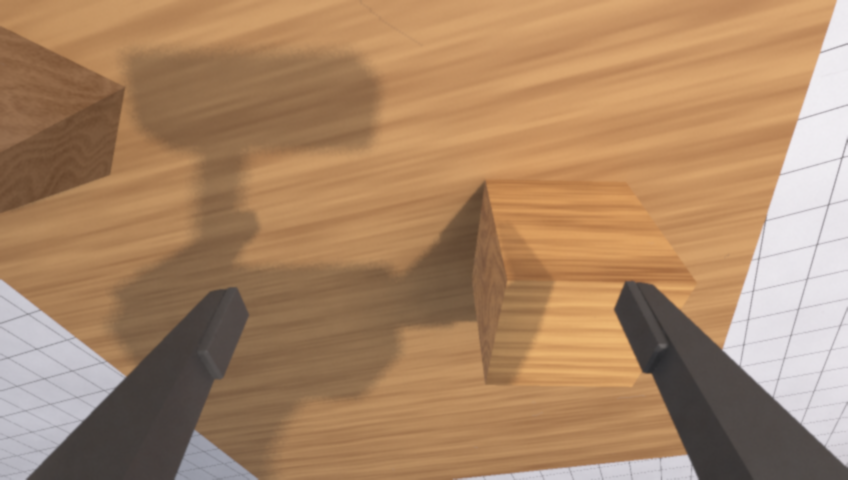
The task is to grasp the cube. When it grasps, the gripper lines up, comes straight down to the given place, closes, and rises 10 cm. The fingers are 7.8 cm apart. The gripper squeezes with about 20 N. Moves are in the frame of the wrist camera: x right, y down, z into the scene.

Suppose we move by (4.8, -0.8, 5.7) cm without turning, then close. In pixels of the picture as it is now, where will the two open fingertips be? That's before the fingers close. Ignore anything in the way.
(453, 252) and (680, 248)

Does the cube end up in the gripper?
Yes.

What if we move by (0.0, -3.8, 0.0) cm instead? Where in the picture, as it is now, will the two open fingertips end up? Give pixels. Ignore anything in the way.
(244, 118) and (618, 111)

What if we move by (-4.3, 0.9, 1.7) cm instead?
(103, 325) and (413, 320)

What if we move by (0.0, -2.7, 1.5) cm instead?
(270, 180) and (589, 174)
